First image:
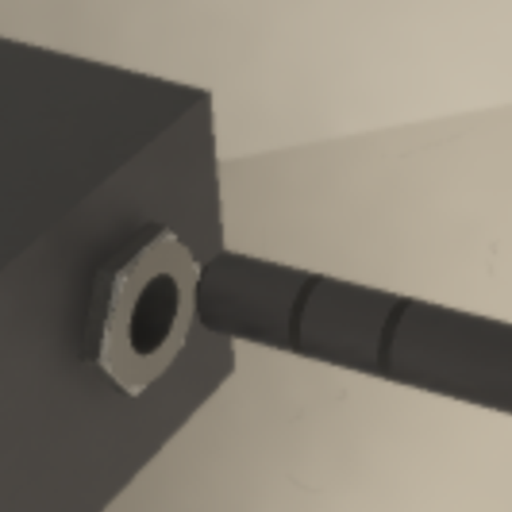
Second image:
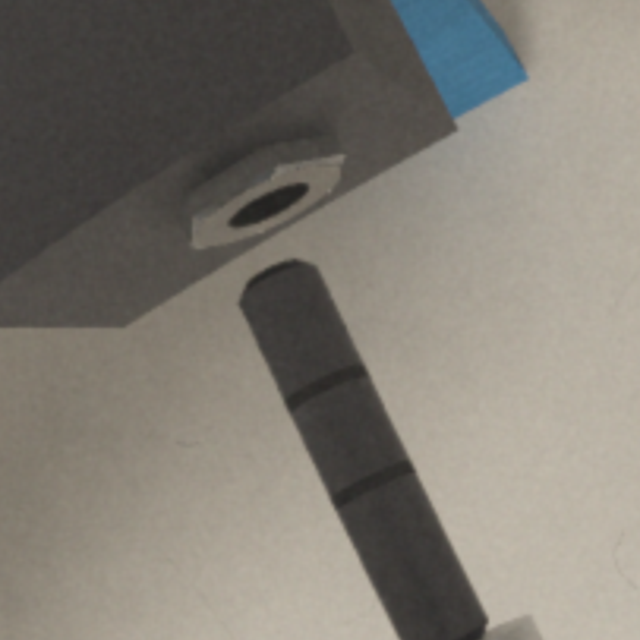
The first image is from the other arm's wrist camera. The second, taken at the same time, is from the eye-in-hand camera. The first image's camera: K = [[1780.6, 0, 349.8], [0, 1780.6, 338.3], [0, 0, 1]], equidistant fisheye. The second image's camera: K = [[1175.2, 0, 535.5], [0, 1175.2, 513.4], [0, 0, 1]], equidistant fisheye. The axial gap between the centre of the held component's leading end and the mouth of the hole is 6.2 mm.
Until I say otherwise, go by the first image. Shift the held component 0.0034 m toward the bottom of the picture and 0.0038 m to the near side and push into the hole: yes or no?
No. That move goes the wrong way. Swing the held component's back end 3 degrees toward the bottom of the picture, pivoting on its leading end. Move the held component 0.0034 m toward the bottom of the picture and 0.0038 m to the far side. Then push it straight in.
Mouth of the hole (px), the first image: (153, 314)
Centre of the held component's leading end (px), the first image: (210, 288)
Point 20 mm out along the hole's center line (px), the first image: (370, 387)
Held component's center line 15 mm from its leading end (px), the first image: (380, 333)
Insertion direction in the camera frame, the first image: [-0.87, -0.29, 0.40]
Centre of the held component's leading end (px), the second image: (273, 274)
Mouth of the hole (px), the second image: (268, 205)
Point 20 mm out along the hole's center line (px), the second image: (381, 436)
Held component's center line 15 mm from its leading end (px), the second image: (361, 460)
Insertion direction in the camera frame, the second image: [-0.45, -0.89, -0.06]
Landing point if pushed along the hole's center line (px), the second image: (238, 201)
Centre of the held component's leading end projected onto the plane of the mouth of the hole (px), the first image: (144, 266)
